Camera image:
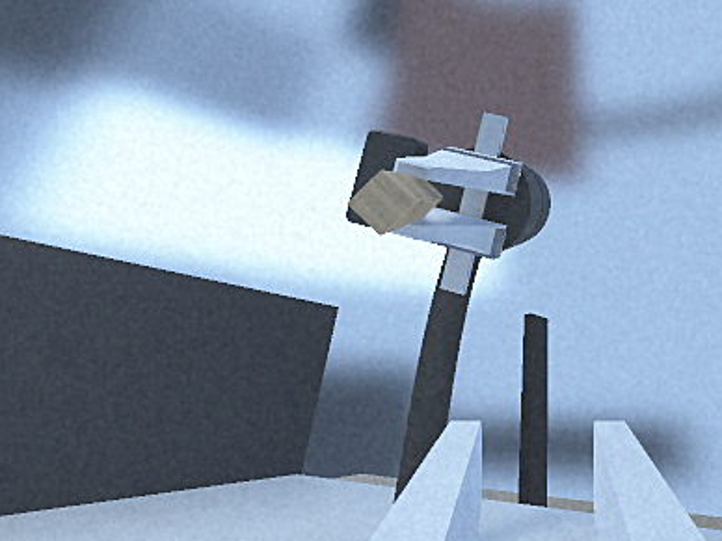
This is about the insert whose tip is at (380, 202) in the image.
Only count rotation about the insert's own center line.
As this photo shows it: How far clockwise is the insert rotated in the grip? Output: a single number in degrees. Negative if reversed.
31
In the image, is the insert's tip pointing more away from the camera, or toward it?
toward
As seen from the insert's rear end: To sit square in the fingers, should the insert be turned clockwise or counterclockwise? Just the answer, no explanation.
clockwise
